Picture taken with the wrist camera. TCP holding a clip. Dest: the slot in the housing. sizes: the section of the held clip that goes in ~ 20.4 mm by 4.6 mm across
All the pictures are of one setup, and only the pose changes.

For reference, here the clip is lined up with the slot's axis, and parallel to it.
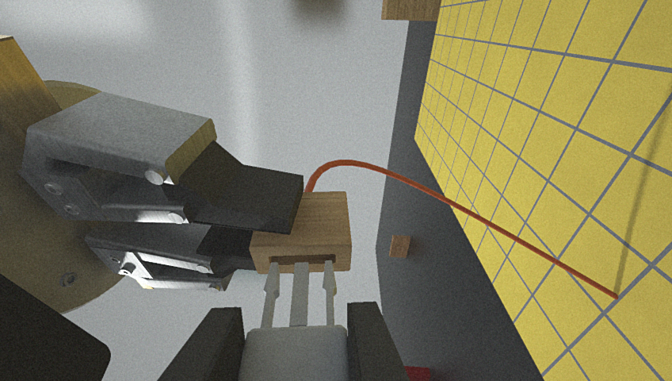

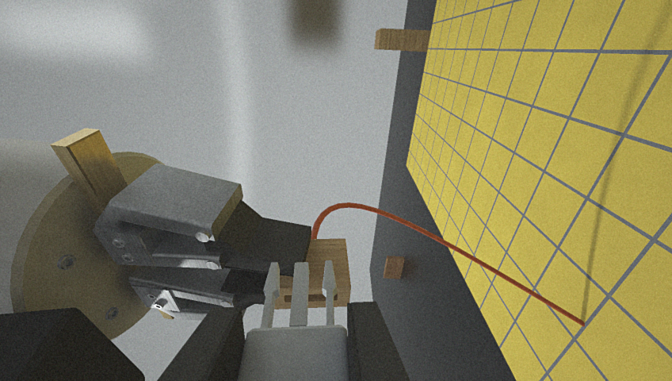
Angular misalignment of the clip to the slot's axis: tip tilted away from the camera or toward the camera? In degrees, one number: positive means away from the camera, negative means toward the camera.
-4

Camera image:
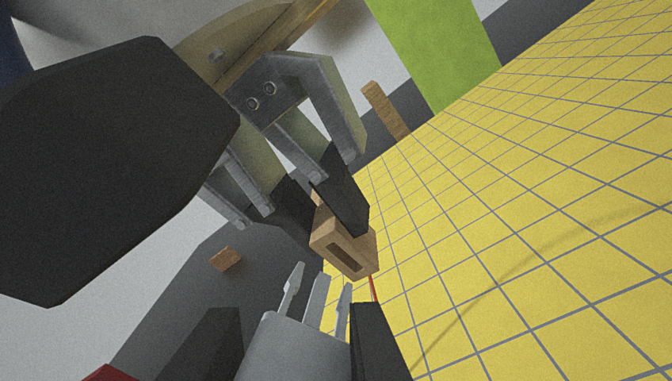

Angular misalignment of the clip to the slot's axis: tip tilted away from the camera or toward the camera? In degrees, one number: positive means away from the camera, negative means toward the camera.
+7

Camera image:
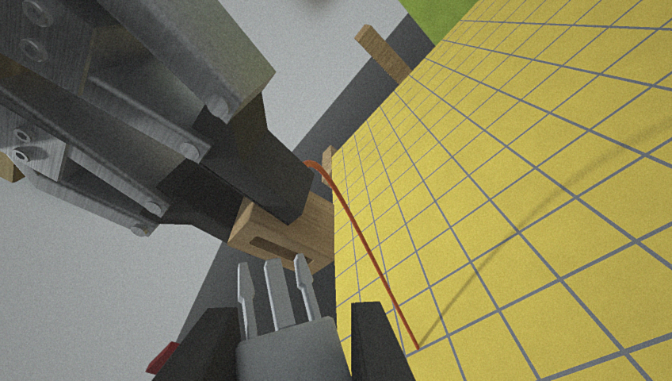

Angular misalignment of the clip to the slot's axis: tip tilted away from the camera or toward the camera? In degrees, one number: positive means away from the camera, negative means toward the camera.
-5

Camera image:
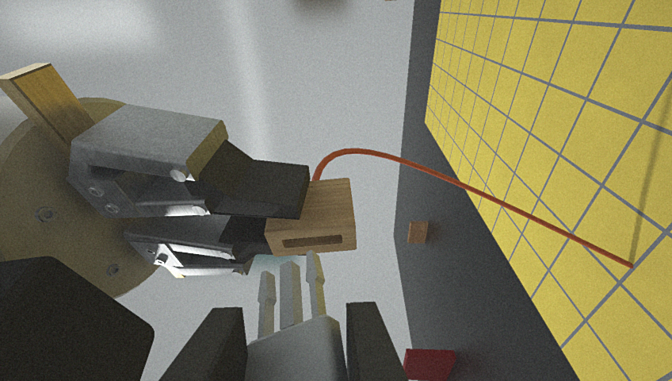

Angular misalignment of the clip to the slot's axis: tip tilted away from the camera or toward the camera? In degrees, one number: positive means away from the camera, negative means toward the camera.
0

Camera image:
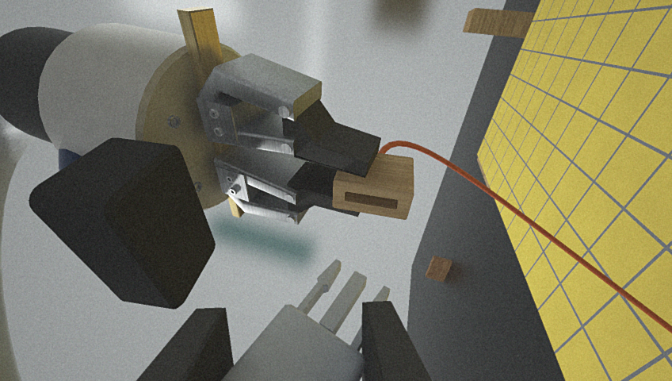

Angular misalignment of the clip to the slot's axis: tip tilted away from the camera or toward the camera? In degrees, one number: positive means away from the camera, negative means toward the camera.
+1

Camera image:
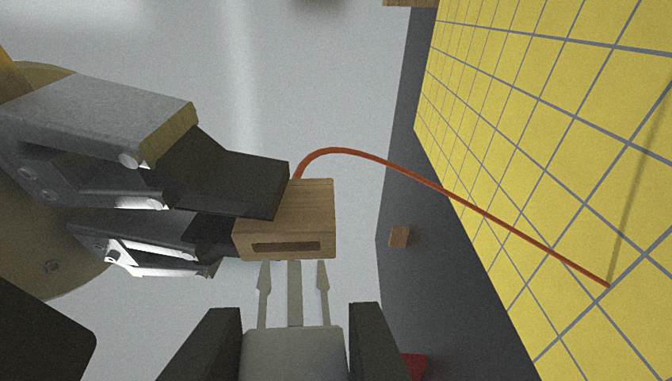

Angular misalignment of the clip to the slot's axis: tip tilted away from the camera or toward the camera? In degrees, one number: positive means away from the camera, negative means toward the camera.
-1

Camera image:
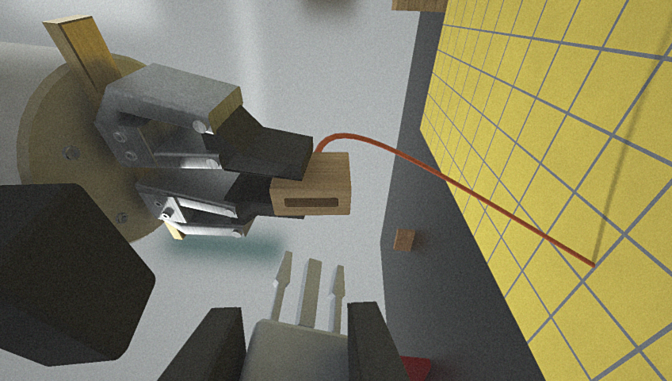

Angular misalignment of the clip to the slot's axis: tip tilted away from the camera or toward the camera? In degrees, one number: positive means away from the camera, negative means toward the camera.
-4
